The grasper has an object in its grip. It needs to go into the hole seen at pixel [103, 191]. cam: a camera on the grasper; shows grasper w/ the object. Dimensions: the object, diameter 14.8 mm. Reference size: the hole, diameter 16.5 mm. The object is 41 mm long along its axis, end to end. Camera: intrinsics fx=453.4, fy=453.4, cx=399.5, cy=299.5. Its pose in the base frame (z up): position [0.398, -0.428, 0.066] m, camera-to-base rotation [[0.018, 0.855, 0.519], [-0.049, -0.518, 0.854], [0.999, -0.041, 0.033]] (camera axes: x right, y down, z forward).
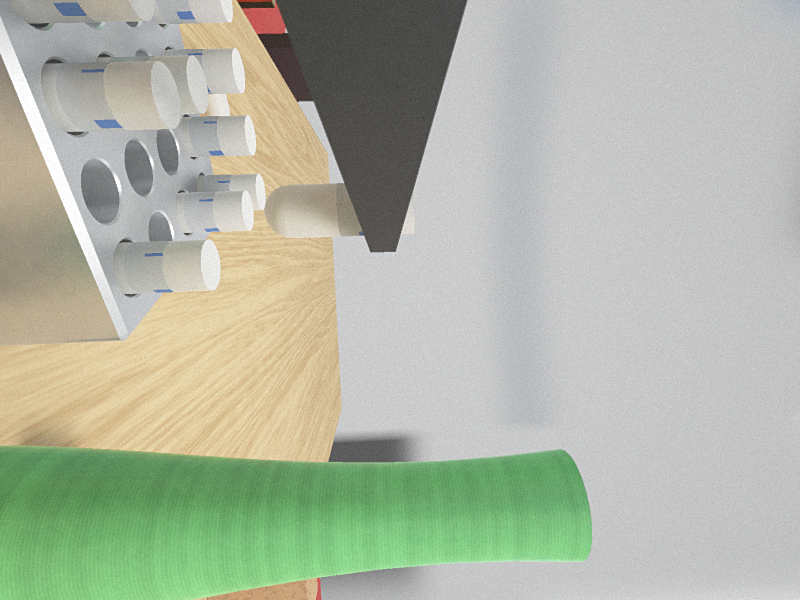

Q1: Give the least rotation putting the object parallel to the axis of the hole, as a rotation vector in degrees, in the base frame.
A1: [0, 0, 0]
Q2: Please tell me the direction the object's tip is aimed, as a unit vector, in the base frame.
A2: [0.00, 0.00, -1.00]
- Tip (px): (265, 212)
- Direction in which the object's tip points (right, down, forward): [-1.00, 0.04, -0.03]
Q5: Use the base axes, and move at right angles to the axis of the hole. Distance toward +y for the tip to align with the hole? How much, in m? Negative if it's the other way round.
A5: -0.0028
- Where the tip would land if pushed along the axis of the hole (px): (119, 217)
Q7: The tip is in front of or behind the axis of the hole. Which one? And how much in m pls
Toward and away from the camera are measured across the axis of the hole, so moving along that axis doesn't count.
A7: Behind, 0.0053 m
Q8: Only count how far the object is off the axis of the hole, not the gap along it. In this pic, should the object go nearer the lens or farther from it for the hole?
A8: Nearer
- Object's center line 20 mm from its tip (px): (337, 210)
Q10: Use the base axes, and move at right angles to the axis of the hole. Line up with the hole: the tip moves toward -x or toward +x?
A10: -x
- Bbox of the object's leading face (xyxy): [264, 207, 266, 217]
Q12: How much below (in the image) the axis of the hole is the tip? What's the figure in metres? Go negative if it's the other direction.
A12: +0.0070
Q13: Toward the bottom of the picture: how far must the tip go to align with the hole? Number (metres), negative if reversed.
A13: -0.0070
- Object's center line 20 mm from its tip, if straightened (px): (337, 210)
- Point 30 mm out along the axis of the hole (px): (218, 187)
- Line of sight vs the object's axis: 76.1°
